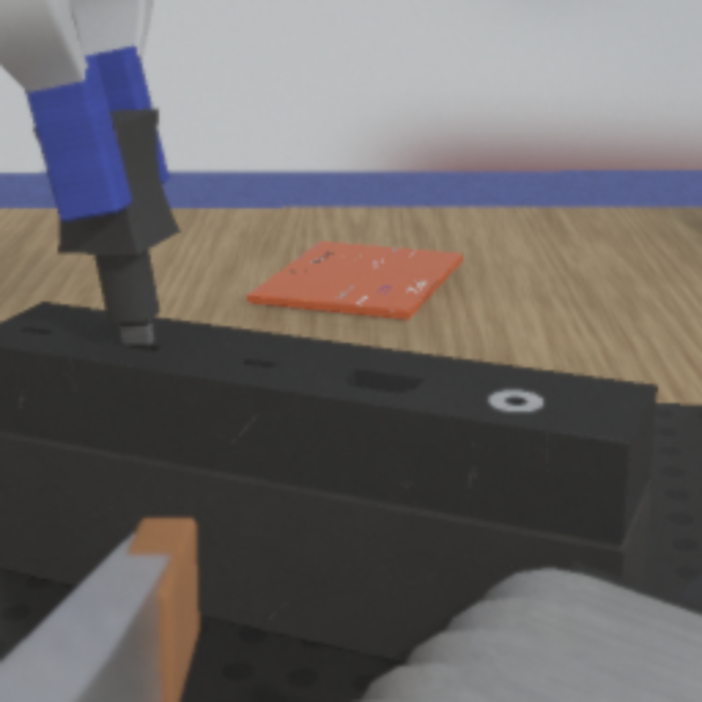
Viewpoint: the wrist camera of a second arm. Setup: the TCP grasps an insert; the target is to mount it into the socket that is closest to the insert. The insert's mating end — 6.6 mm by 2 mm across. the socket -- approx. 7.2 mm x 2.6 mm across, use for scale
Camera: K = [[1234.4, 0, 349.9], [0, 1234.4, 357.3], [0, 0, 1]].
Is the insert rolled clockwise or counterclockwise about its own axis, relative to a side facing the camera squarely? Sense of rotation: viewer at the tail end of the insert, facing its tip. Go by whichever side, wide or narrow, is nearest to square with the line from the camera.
Clockwise

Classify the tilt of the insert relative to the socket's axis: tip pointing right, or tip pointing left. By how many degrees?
Right, 6°

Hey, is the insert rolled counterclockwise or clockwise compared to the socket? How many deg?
Hard to tell from this view: probably between 15° clockwise and 23° counterclockwise. I'd look again from closer, or from another side.

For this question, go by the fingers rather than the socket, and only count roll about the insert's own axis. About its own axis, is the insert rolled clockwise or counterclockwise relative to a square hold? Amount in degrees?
Unclear from this view: probably between 34° clockwise and 5° counterclockwise. I'd look again from closer, or from another side.
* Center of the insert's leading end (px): (138, 342)
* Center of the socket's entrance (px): (143, 346)
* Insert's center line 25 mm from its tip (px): (116, 222)
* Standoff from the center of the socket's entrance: 1.5 mm
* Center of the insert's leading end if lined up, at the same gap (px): (142, 339)
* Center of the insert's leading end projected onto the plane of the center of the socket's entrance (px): (139, 349)
